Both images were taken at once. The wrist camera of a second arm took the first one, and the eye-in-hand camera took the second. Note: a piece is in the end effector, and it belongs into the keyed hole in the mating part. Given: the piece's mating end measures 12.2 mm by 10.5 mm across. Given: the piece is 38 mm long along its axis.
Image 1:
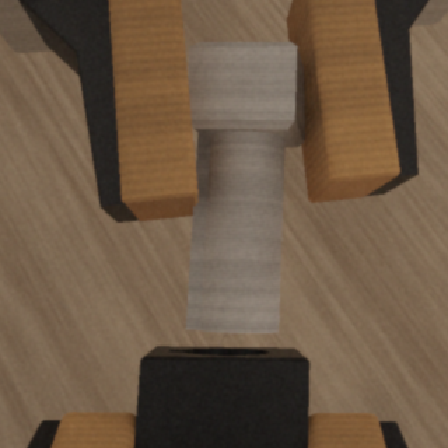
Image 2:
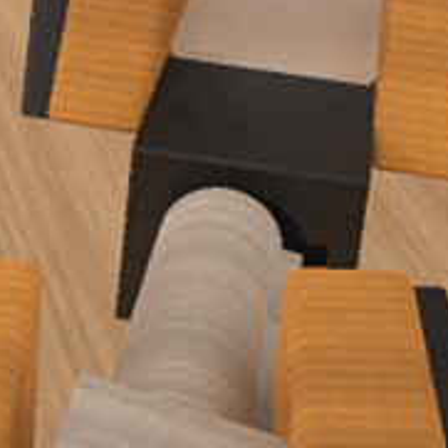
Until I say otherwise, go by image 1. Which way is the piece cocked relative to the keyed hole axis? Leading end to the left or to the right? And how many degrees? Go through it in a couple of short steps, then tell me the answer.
Leading end at (239, 330)
30 mm back along its center line: (249, 112)
If it were straight, that would be at (247, 112)
The difference has a component of 1.5 px to the right
At about 7.02 px/mm, that's 1.5 / 7.02 = 0.2 mm
Its tail end leans asin(0.2 / 30) = 0° that way
Answer: 0°

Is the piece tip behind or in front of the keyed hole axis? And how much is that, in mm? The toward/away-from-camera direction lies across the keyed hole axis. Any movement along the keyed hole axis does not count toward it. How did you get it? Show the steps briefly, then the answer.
Image 1: leading end at (239, 330), keyed hole at (226, 351)
Image 2: leading end at (220, 243), keyed hole at (239, 253)
Let g be the gap along the axis, d the offset away from image 1's camera, and s the offset to the right in image 1
s ≈ 1.6 mm
In image 1 it looks 2.6 mm out along the axis: 1.0 g + 0.08 d = 2.6
In image 2 it looks -0.5 mm out along the axis: 0.59 g + 0.81 d + 0.05 s = -0.5
Solving: g = 2.8 mm, d = -2.8 mm
Answer: In front, 2.8 mm

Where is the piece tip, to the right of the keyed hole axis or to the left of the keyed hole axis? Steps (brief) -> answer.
Leading end at (239, 330), keyed hole at (226, 351)
Gap along the axis ≈ 2.9 mm
Pushed straight in, it lands at (238, 353)
Its miss has a component of 12.2 px to the right
Scale that way ≈ 7.48 px/mm
Offset = 12.2 / 7.48 = 1.6 mm
Answer: Right

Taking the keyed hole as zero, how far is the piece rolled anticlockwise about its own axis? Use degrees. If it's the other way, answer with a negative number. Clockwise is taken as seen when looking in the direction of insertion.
-11
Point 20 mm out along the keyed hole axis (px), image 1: (232, 204)
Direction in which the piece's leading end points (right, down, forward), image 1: [-0.03, 0.97, -0.23]
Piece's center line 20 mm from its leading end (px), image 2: (177, 416)
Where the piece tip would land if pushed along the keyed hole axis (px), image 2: (224, 223)
